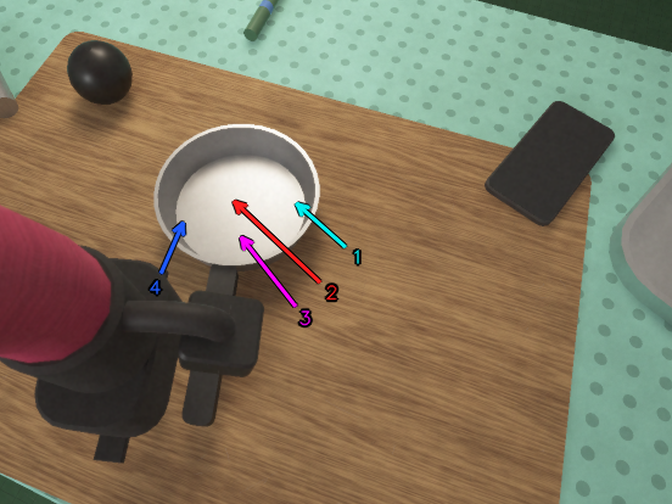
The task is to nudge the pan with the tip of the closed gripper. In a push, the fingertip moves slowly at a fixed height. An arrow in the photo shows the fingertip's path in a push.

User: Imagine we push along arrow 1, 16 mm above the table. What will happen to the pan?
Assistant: It slides, and turns counterclockwise by about 15° (seen from above).
